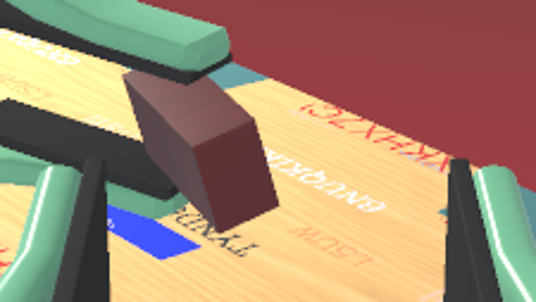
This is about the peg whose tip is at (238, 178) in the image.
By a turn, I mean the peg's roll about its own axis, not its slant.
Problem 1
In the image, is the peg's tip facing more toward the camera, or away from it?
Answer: Toward
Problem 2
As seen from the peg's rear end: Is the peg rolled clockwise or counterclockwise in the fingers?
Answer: Clockwise
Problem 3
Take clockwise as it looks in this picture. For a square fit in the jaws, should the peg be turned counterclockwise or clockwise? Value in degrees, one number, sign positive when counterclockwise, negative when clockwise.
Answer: -26
